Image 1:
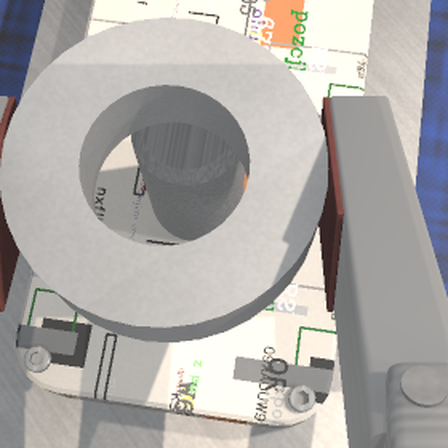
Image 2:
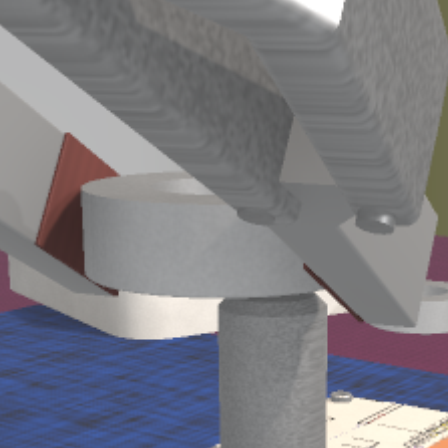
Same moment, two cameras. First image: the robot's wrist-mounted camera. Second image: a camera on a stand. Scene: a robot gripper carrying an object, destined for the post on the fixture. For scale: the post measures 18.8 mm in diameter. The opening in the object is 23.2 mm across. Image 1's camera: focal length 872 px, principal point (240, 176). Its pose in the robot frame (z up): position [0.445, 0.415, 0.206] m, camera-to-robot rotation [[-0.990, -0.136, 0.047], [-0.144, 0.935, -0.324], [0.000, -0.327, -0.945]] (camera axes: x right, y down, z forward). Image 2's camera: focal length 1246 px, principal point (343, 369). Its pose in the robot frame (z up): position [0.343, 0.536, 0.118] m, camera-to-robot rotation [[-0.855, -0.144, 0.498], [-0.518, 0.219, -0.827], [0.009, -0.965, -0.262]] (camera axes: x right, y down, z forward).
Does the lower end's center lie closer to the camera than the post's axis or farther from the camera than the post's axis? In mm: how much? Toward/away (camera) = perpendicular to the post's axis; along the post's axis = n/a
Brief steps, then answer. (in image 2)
Image 2: lower end at (226, 270), post at (272, 293)
Image 1: lower end at (171, 193), post at (187, 126)
Let g be the gap along the axis, d the offset away from image 2's camera, and s the offset to the right in image 2
s ≈ -7.7 mm
In image 2 it looks 3.8 mm out along the axis: 0.98 g + 0.2 d = 3.8
In image 1 it looks -9.6 mm out along the axis: 0.38 g + 0.88 d + 0.29 s = -9.6
Solving: g = 6.1 mm, d = -11.0 mm
Answer: Closer, 11.0 mm
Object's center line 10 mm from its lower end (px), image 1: (166, 171)
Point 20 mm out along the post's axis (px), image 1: (179, 72)
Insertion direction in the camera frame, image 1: [0.00, 0.33, 0.95]
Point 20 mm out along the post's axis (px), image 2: (271, 176)
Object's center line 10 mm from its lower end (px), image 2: (225, 208)
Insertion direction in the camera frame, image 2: [-0.01, 0.97, 0.26]
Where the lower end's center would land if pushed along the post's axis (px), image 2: (226, 308)
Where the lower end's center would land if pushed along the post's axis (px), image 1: (174, 205)
